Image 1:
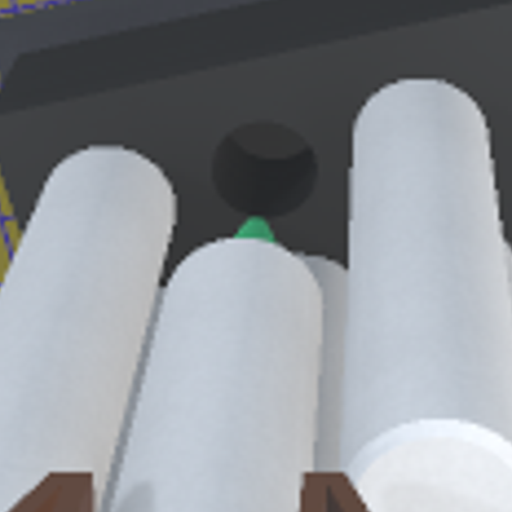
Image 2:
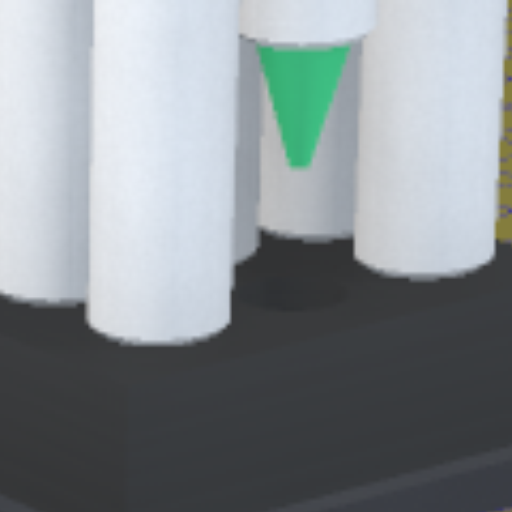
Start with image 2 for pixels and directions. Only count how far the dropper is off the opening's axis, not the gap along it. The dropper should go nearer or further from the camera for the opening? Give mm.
Further, 1 mm.
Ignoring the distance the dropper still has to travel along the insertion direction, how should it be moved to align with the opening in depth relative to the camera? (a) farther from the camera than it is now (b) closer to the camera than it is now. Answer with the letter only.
a
